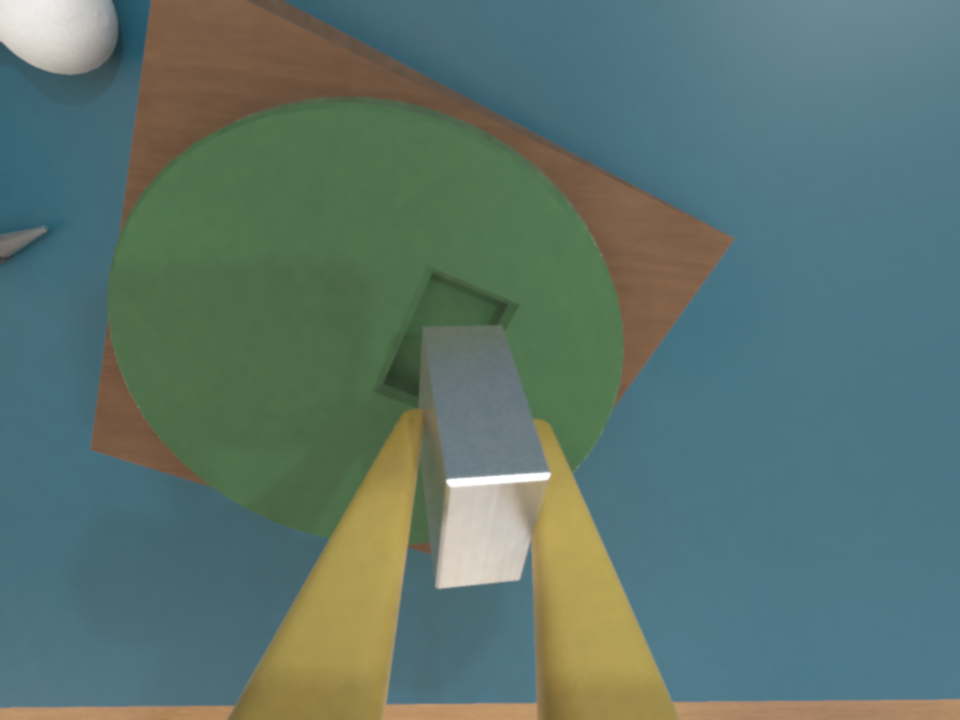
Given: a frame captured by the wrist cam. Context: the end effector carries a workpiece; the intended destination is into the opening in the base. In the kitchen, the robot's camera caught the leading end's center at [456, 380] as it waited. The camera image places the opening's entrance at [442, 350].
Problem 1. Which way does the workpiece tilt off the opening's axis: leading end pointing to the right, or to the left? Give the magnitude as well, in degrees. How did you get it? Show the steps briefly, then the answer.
Leading end at [456, 380]
30 mm back along its center line: [479, 490]
If it were straight, that would be at [449, 475]
The difference has a component of 31.7 px to the right
At about 5.54 px/mm, that's 31.7 / 5.54 = 5.7 mm
Its back end leans asin(5.7 / 30) = 11° that way, so its leading end points to the left
=> 11° left
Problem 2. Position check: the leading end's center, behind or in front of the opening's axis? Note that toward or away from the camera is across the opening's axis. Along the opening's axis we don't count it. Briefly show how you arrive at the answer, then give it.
Leading end at [456, 380], opening at [442, 350]
Gap along the axis ≈ 16.8 mm
Pushed straight in, it lands at [459, 342]
Its miss has a component of 8.9 px toward the viewer
Scale that way ≈ 3.49 px/mm
Offset = 8.9 / 3.49 = 2.6 mm
=> in front
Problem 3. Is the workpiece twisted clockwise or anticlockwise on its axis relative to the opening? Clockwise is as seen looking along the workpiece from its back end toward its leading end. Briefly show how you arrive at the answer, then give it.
Across its leading end, its midline runs from [422, 382] to [490, 379]
Matched to the opening, that would run from [424, 373] to [487, 387]
So it's rolled about 19° anticlockwise
=> anticlockwise
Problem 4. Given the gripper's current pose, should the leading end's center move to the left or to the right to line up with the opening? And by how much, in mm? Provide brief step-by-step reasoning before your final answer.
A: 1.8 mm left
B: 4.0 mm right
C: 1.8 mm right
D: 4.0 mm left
Leading end at [456, 380], opening at [442, 350]
Gap along the axis ≈ 16.8 mm
Pushed straight in, it lands at [459, 342]
Its miss has a component of 16.3 px to the right
Scale that way ≈ 4.07 px/mm
Offset = 16.3 / 4.07 = 4.0 mm
=> D
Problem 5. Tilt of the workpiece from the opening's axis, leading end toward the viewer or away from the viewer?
toward
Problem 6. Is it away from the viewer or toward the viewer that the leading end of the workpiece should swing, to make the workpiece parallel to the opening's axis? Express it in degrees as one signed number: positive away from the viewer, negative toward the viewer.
8
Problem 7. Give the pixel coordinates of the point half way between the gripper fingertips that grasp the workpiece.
[476, 419]
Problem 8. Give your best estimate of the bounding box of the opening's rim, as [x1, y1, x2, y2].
[381, 276, 508, 414]
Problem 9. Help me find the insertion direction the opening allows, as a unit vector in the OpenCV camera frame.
[0.01, -0.53, 0.85]
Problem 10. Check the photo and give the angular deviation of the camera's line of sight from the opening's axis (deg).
31
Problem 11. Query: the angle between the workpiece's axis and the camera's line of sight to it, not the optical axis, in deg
43
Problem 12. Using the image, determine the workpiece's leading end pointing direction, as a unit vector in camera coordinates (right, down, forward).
[-0.17, -0.64, 0.75]
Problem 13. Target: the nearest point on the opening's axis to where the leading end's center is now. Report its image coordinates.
[437, 388]
